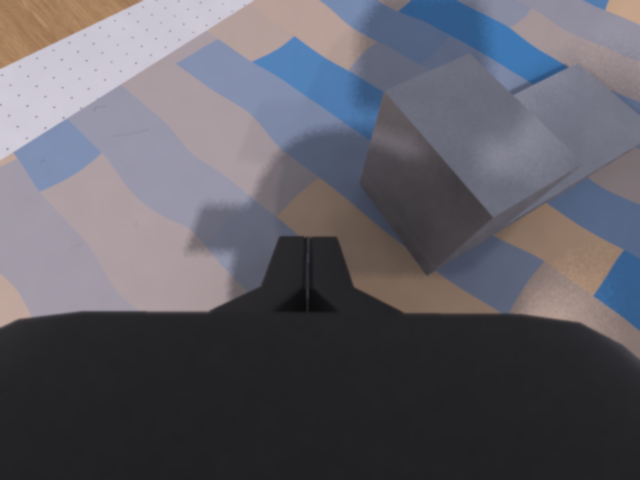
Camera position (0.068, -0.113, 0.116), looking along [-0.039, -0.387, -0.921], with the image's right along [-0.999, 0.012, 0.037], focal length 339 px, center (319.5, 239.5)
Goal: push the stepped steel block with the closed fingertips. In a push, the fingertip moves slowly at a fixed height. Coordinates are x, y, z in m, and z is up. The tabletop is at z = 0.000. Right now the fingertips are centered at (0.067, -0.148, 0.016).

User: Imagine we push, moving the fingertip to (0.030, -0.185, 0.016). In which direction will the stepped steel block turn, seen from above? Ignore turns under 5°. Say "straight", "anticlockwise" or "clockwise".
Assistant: clockwise

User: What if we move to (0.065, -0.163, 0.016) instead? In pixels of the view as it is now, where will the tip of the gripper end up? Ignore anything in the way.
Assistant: (315, 218)

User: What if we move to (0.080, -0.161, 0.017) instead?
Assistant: (270, 221)

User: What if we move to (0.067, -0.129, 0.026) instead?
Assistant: (307, 317)
